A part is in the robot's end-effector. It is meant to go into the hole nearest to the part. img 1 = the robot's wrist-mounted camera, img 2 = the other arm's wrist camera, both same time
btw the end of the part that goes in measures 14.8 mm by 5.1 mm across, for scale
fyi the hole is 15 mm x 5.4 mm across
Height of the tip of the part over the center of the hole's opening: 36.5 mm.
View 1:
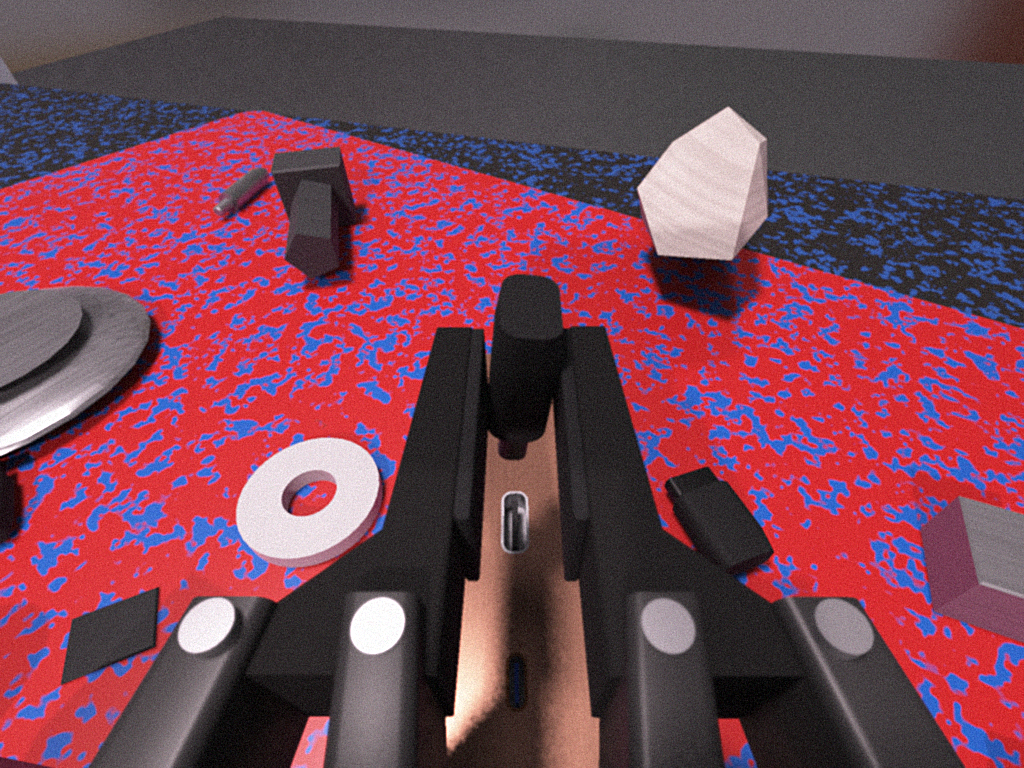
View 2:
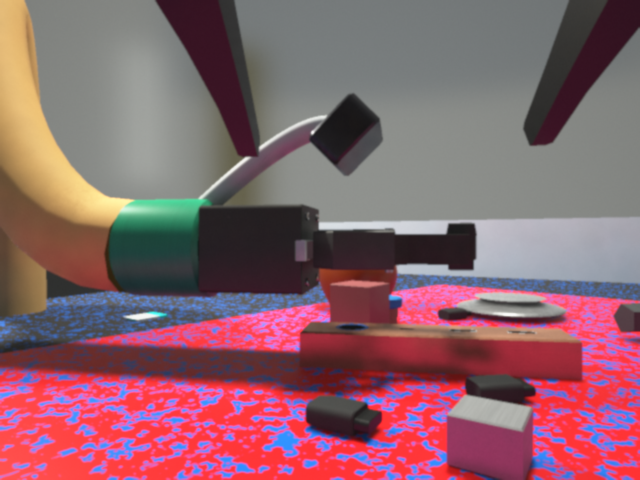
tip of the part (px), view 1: (512, 427)
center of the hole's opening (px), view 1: (515, 521)
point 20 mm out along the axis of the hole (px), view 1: (513, 473)
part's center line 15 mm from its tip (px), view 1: (521, 369)
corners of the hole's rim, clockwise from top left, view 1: (503, 493), (525, 493), (527, 551), (503, 551)
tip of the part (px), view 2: (460, 269)
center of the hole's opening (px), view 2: (462, 330)
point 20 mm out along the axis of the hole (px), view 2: (462, 297)
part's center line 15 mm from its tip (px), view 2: (461, 244)
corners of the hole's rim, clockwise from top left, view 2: (449, 329), (475, 329), (476, 331), (450, 331)
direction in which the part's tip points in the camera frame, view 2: [0.03, 0.99, 0.12]
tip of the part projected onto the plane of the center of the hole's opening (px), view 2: (460, 330)
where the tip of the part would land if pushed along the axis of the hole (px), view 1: (514, 525)
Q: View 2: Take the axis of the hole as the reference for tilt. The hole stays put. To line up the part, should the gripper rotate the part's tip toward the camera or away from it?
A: Rotate the tip 6° toward the camera.
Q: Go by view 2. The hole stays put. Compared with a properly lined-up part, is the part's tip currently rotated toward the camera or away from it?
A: The tip is rotated 6° away from the camera.
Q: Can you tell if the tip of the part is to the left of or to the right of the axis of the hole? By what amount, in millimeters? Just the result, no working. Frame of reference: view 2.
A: 1.2 mm left
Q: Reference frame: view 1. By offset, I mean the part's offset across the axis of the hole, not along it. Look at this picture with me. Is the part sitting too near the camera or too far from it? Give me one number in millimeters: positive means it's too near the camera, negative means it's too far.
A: +1.2 mm
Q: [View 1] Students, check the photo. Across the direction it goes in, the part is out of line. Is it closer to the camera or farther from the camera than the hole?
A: Closer
